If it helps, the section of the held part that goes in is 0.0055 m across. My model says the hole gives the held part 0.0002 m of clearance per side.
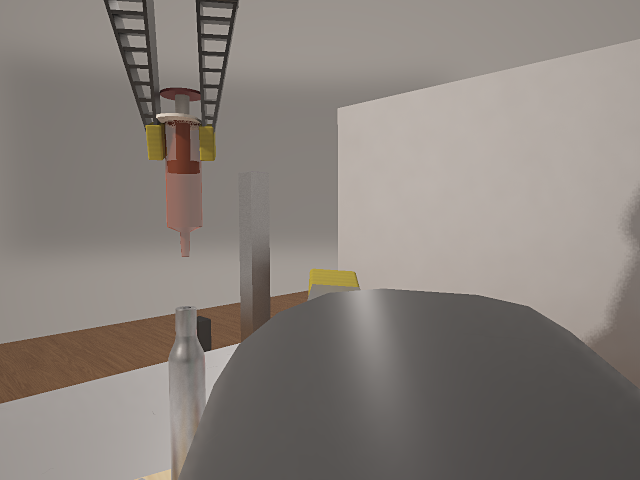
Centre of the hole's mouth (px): [185, 307]
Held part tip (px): [185, 256]
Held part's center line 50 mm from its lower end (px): [183, 167]
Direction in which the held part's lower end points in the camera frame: [0.00, 1.00, 0.06]
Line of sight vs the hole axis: 79 deg
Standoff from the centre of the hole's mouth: 28.3 mm
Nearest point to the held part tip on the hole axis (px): [184, 257]
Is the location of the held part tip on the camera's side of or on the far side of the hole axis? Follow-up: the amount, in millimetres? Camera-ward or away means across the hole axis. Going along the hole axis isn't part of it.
Can't tell exactly from this view: probably between 1.0 mm to the far side and 14.0 mm to the far side. I'd look again from closer, or from another side.
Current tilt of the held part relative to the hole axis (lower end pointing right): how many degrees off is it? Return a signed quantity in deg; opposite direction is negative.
0
